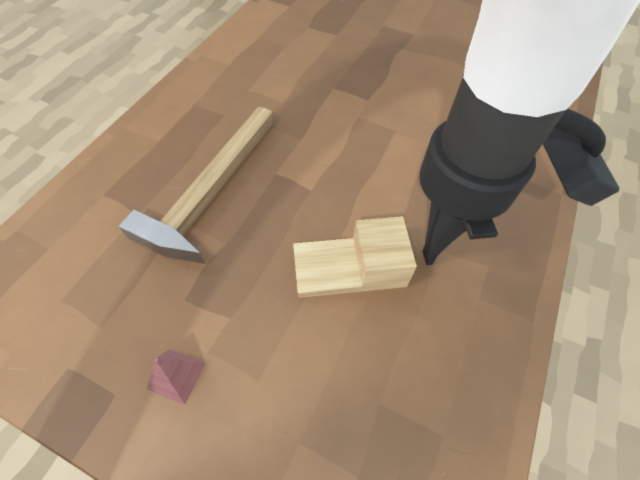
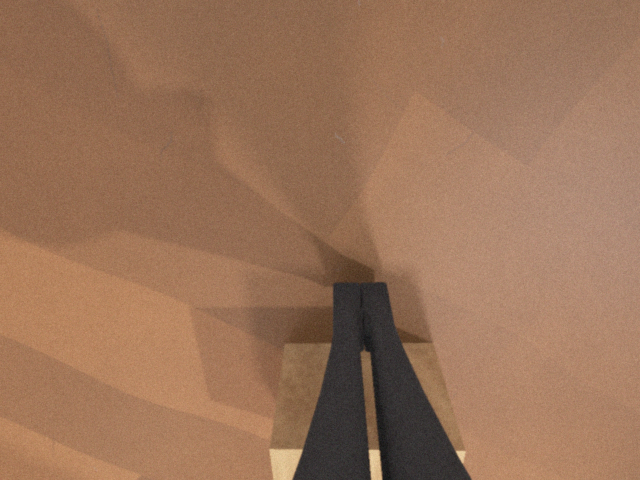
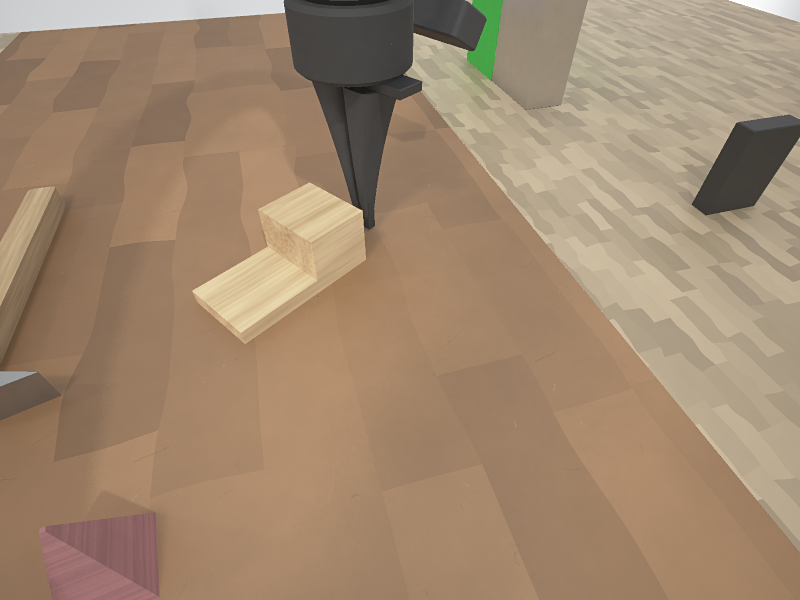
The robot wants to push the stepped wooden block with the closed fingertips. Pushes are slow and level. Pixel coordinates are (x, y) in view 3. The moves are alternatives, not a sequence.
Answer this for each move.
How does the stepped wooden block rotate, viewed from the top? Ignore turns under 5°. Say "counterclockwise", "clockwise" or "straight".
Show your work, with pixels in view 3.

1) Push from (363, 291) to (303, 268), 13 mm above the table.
Center of mass: (300, 249)
Looking along the push, its line passes 13 mm left of the center of mass.
Pushing on the left turns it clockwise.
Answer: clockwise

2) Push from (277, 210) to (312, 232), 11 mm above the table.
Center of mass: (300, 249)
Looking along the push, its line passes 24 mm left of the center of mass.
Pushing on the left turns it clockwise.
Answer: clockwise
